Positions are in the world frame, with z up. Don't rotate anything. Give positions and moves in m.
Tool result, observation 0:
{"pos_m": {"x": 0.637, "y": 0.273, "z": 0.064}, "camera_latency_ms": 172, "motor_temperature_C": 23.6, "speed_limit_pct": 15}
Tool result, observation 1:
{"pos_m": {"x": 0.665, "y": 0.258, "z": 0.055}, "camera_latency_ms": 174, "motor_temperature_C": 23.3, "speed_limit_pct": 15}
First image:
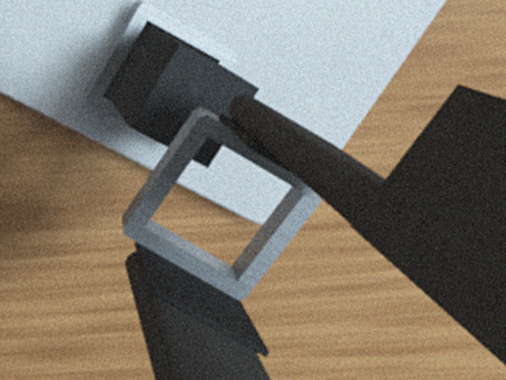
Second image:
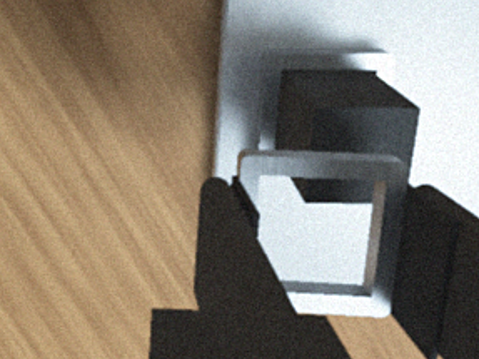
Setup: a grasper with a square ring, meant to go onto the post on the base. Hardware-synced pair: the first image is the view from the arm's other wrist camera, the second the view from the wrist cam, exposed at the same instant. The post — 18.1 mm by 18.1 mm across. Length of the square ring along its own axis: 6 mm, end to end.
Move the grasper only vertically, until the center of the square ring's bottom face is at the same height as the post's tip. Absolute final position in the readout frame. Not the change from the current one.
{"x": 0.665, "y": 0.258, "z": 0.042}
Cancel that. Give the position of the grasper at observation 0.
{"x": 0.637, "y": 0.273, "z": 0.064}
